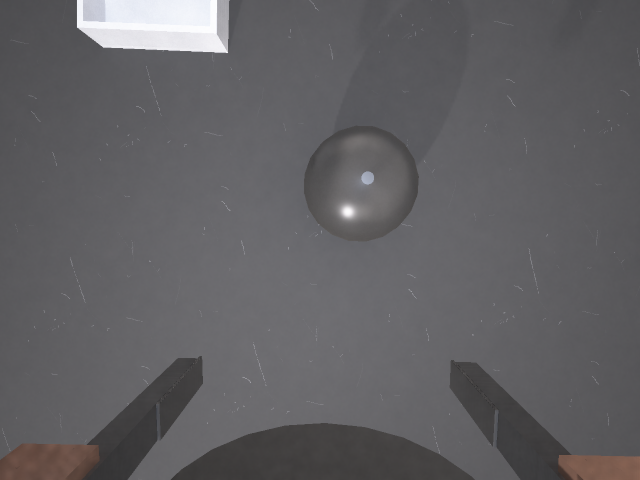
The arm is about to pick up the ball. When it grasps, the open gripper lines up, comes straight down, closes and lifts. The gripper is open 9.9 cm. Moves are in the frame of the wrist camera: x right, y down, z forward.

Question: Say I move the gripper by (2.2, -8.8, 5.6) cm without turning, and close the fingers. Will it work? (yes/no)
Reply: yes
